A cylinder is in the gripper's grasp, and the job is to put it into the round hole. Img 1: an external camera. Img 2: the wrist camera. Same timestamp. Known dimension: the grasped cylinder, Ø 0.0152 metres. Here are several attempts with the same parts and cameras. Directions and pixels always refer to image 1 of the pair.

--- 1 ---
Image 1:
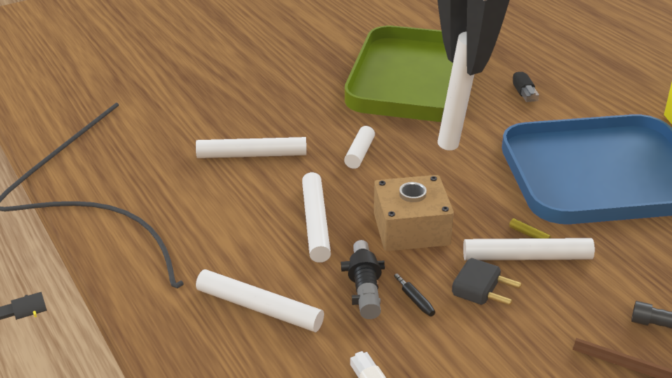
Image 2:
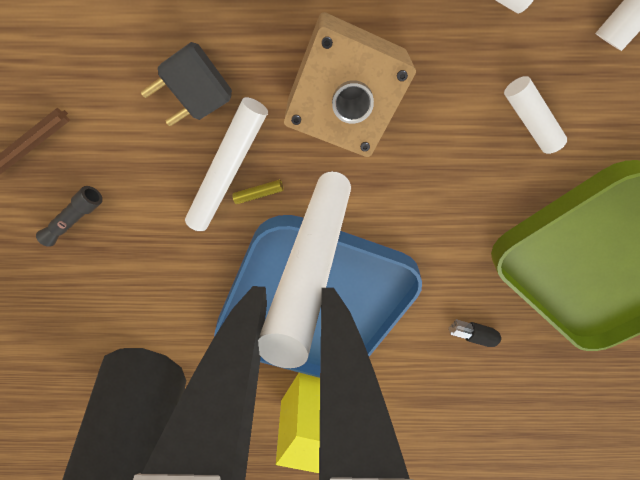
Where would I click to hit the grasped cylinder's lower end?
(448, 143)
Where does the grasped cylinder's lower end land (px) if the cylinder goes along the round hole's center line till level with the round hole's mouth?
(444, 187)

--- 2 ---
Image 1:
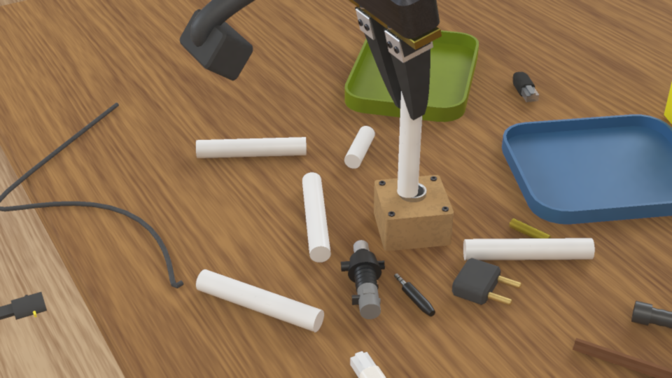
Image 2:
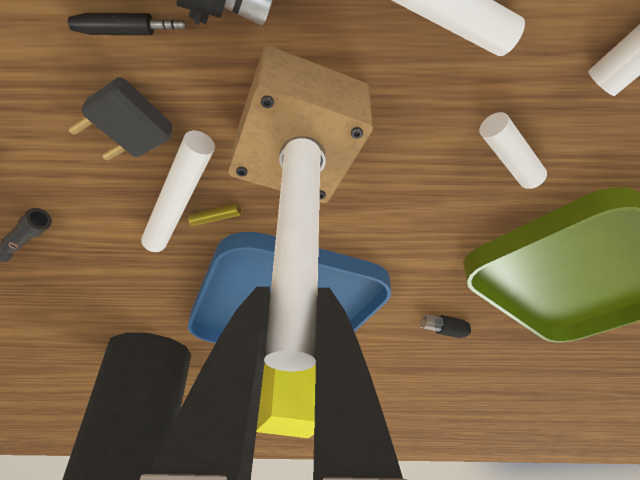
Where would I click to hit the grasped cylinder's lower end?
(407, 191)
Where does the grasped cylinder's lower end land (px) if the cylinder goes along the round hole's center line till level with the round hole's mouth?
(407, 191)

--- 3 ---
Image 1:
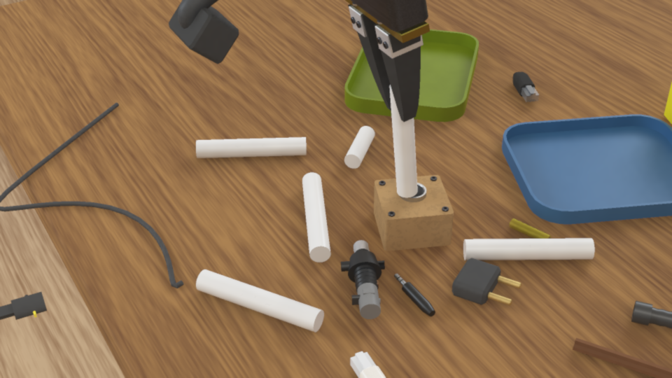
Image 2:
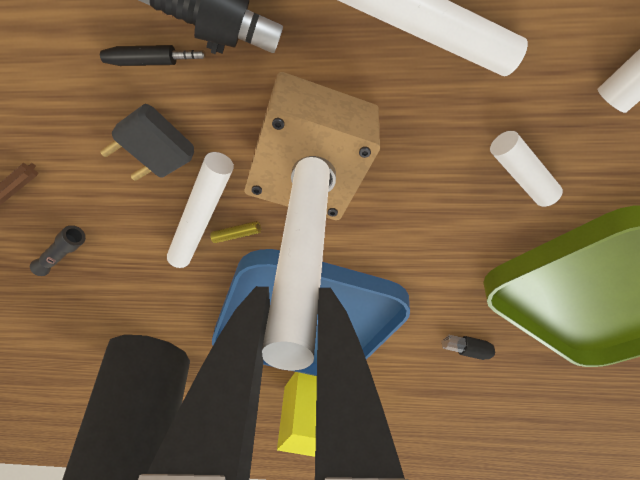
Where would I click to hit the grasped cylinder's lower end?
(407, 191)
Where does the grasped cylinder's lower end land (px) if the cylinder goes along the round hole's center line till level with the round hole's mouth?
(407, 192)

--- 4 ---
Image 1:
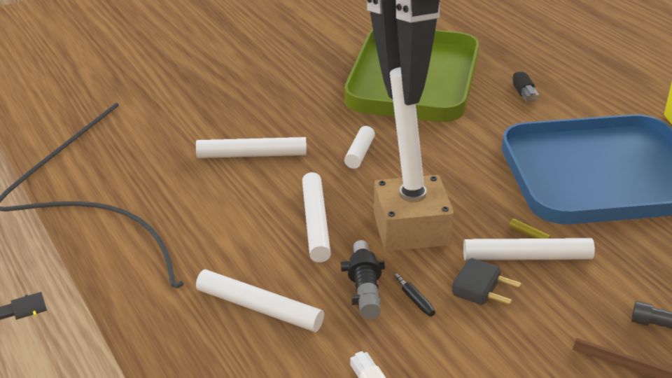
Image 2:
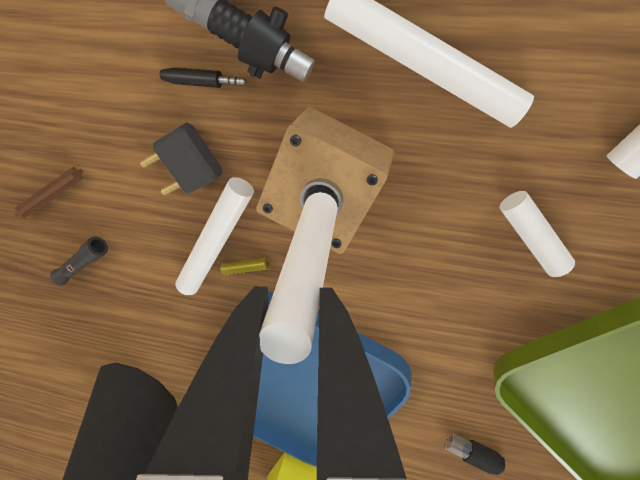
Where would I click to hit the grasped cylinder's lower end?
(413, 184)
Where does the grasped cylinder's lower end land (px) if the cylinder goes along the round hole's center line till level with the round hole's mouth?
(413, 188)

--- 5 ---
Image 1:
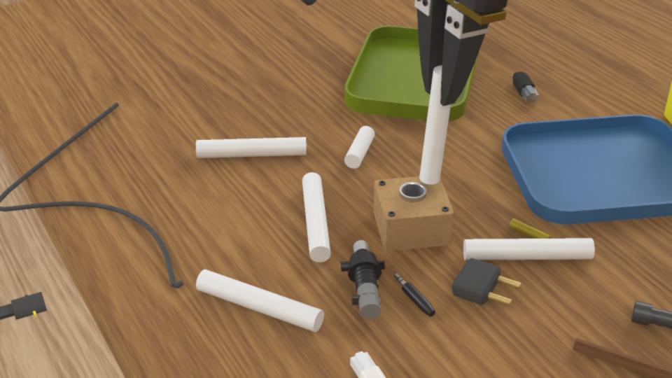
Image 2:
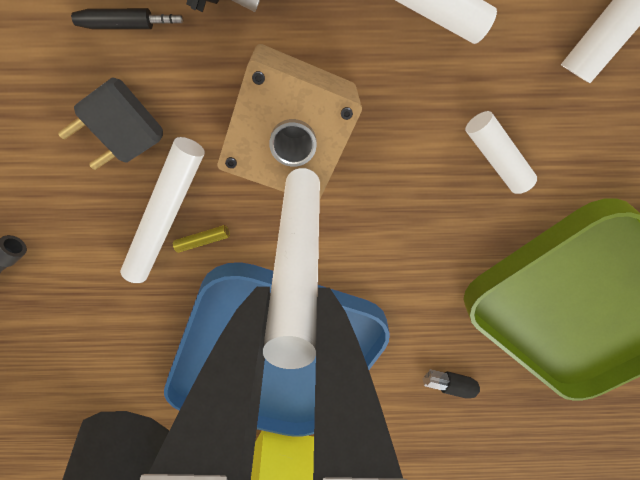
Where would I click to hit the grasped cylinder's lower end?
(429, 178)
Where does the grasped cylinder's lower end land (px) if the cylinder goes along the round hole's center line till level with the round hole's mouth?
(429, 180)
